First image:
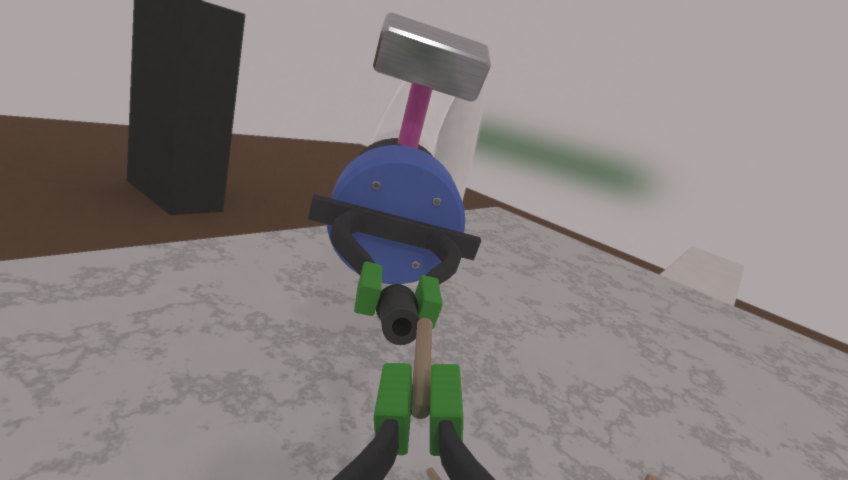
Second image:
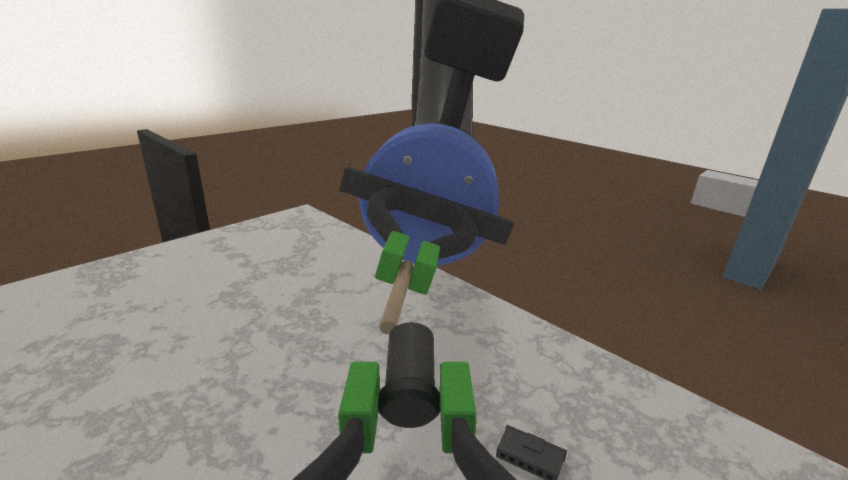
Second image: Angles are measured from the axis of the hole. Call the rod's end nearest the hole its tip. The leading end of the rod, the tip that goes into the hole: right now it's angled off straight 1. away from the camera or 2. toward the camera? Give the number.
2
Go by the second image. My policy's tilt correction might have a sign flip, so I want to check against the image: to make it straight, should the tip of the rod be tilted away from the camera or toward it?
The tip should be tilted away from the camera.
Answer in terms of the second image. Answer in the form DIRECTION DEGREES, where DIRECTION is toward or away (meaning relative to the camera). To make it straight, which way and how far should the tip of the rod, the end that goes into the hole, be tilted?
away 12
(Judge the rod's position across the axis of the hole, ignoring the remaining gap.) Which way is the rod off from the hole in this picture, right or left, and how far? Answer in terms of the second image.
Left, 7.8 mm
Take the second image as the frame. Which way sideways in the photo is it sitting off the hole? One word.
left
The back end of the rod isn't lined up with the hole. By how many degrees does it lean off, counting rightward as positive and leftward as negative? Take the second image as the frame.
+7°
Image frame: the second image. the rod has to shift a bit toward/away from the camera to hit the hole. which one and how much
away, 2.7 mm
